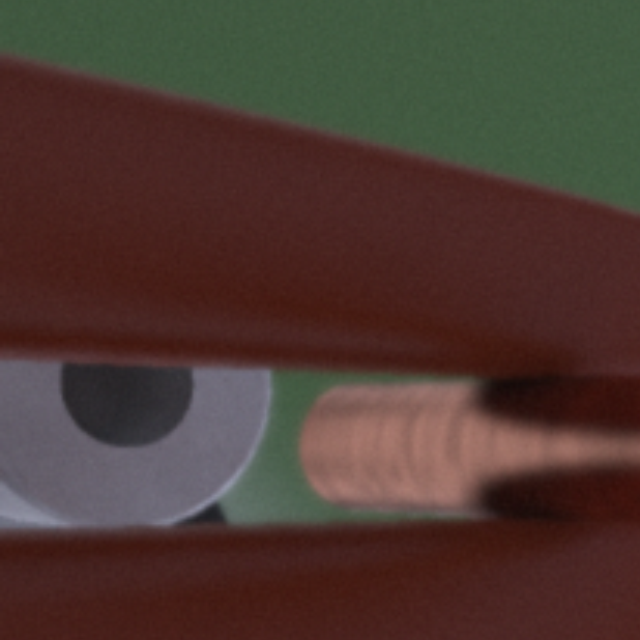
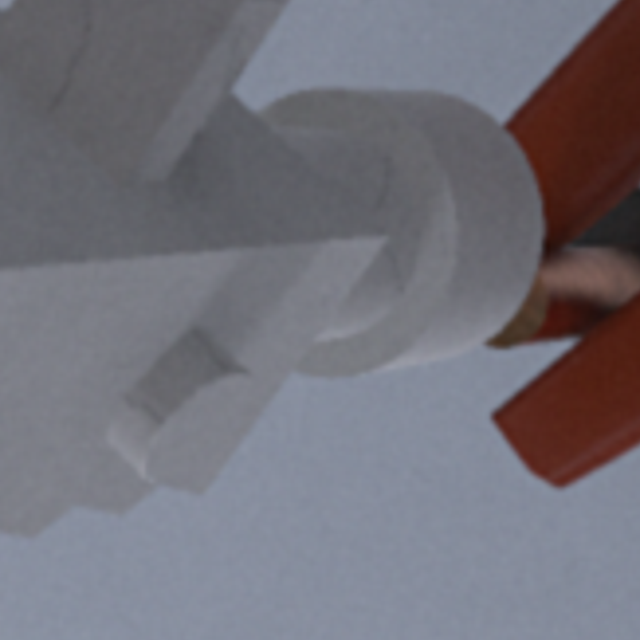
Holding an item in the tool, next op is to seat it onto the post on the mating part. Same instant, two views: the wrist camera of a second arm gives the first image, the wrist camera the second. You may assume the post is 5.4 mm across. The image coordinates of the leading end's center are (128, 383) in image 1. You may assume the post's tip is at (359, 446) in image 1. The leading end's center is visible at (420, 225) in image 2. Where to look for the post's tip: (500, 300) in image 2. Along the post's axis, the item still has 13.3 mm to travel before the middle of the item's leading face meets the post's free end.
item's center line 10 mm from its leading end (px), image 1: (45, 384)
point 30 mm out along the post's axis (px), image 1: (41, 442)
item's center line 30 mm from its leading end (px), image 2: (70, 254)
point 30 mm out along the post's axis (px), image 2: (249, 324)
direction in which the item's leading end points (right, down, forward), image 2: [0.57, -0.05, 0.82]
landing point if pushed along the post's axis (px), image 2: (516, 223)
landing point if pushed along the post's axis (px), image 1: (285, 378)
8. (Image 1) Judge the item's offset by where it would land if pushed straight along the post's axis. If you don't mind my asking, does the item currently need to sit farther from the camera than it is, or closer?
farther
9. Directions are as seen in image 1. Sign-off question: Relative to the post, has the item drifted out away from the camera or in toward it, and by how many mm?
In toward the camera, 3.3 mm
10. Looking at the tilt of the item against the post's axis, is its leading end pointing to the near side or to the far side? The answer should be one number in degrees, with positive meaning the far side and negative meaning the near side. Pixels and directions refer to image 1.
-4
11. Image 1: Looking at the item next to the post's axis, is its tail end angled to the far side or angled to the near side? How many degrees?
far side, 4°
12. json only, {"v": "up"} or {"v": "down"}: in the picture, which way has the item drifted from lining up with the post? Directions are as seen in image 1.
{"v": "up"}
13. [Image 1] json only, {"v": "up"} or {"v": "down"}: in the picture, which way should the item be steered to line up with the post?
{"v": "down"}
